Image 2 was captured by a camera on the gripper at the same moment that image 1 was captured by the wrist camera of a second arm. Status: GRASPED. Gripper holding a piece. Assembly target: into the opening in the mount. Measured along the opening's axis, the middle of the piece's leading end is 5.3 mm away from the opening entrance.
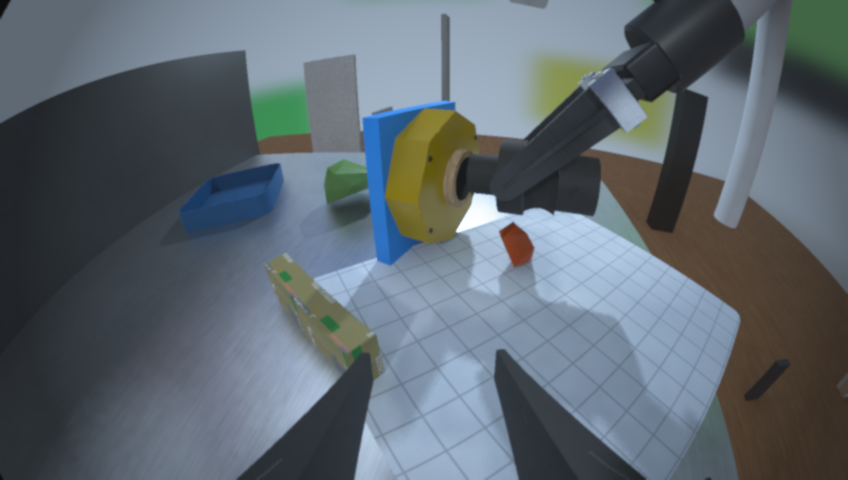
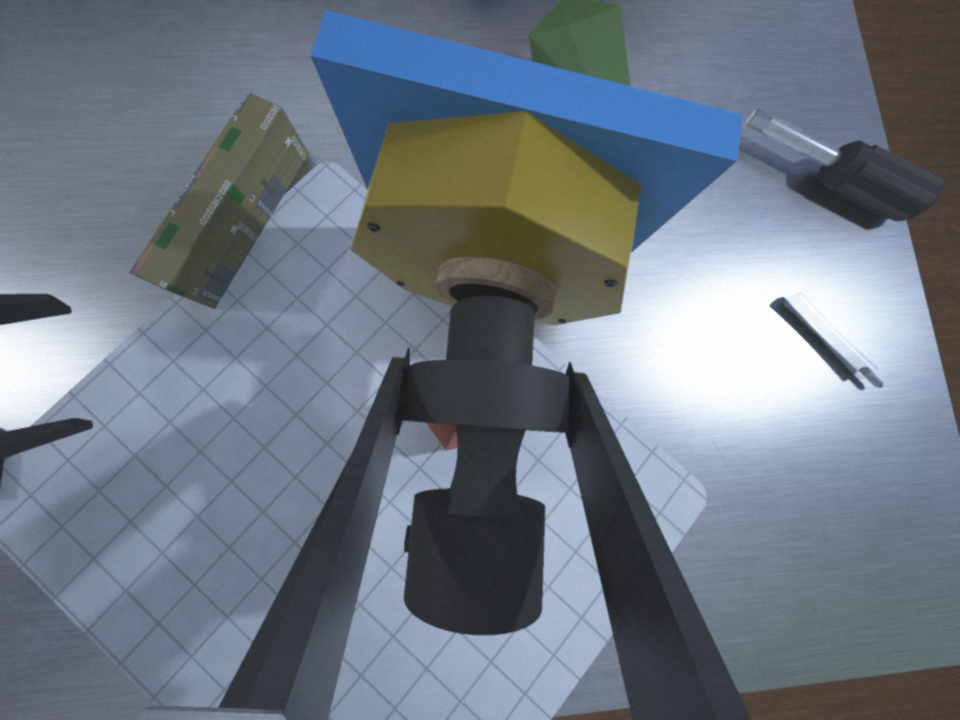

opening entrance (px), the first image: [465, 179]
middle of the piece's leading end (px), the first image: [471, 173]
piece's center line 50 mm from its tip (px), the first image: [534, 179]
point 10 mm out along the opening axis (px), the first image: [476, 181]
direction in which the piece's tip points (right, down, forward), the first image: [-0.93, -0.14, 0.35]
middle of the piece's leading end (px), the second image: [492, 310]
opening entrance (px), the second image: [493, 301]
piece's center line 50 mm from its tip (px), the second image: [483, 445]
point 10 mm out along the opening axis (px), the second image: [487, 325]
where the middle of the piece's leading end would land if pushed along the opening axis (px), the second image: [495, 297]
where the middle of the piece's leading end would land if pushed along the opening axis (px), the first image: [465, 172]
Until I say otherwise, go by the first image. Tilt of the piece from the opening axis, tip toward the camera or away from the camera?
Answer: toward
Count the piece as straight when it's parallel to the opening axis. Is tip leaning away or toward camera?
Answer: toward
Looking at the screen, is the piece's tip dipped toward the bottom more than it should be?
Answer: Yes
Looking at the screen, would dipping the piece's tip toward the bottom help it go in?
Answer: No
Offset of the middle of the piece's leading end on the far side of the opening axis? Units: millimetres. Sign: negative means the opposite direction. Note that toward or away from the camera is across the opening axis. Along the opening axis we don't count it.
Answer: -1.8
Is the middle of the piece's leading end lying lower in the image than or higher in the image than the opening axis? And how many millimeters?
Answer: higher, 5.5 mm
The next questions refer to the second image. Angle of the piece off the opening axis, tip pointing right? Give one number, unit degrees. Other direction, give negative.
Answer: -8
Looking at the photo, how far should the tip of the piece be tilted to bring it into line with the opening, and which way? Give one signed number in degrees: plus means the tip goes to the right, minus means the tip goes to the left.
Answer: 8°
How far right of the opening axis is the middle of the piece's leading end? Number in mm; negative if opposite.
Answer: 0.5
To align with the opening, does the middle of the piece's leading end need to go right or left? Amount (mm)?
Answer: left, 0.5 mm
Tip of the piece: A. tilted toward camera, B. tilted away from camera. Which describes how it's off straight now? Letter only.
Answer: B
